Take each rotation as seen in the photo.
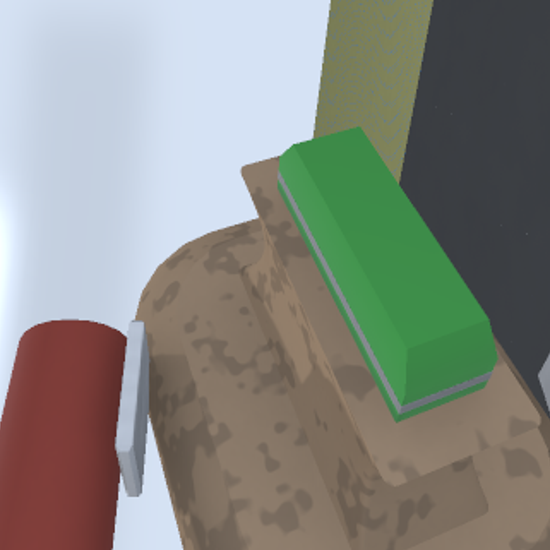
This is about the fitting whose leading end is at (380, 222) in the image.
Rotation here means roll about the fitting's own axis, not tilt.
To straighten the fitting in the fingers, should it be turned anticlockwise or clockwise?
Clockwise
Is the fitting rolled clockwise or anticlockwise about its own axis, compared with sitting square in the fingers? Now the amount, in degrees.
19° anticlockwise
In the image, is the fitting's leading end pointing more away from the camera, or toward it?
Toward
